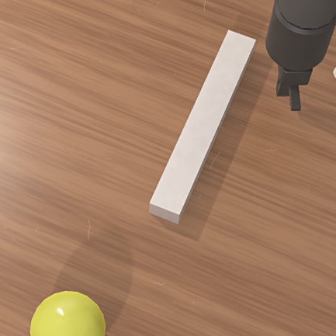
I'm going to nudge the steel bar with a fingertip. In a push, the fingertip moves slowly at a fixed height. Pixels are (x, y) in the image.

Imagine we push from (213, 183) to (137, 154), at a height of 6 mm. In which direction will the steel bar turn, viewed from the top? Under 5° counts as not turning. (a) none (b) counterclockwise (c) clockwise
c
